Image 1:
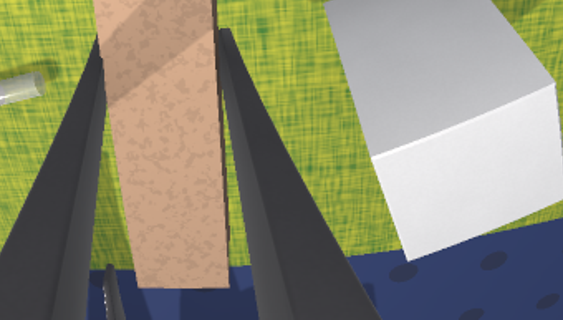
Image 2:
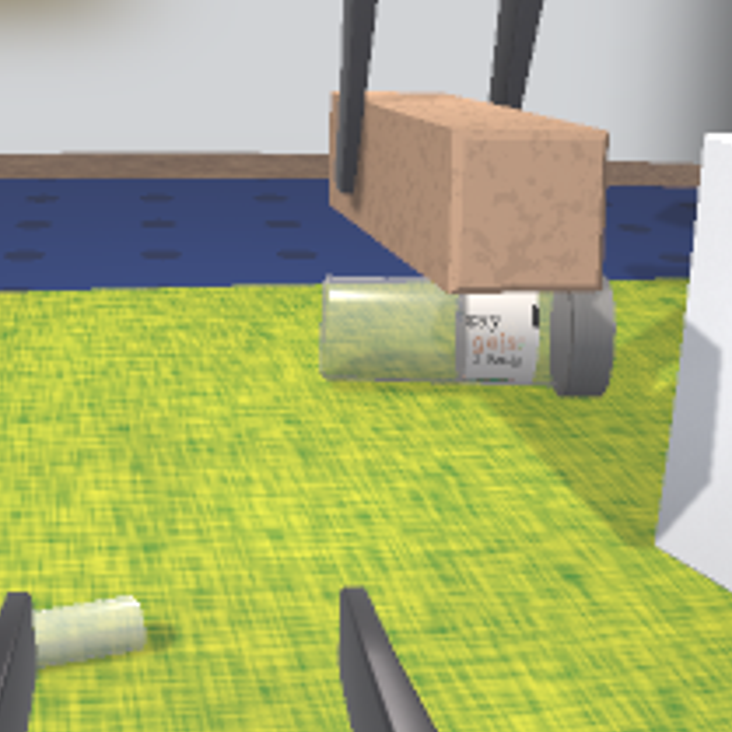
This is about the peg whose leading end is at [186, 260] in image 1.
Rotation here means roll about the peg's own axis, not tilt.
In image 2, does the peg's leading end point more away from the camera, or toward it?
Toward
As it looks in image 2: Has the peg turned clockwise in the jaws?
No
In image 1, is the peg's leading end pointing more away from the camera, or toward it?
Away
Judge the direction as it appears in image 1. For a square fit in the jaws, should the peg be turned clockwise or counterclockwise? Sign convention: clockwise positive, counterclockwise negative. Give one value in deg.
-6
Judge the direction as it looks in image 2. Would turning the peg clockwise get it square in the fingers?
Yes
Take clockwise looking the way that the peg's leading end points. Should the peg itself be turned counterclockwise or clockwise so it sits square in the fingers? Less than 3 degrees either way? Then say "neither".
Counterclockwise
